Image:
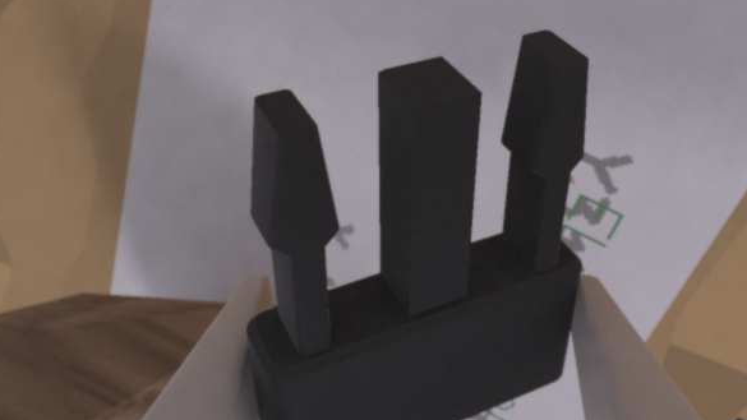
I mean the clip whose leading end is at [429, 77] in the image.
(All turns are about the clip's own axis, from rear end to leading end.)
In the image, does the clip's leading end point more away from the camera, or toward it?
Toward
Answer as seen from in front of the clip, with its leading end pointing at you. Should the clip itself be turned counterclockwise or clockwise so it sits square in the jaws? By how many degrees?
Clockwise, 27 deg
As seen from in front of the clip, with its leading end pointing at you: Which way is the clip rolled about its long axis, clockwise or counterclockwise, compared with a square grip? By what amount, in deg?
Counterclockwise, 27 deg
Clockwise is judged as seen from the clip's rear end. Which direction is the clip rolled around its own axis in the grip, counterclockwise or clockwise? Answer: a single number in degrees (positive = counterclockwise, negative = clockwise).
-27
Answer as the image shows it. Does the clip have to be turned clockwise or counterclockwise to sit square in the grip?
Clockwise
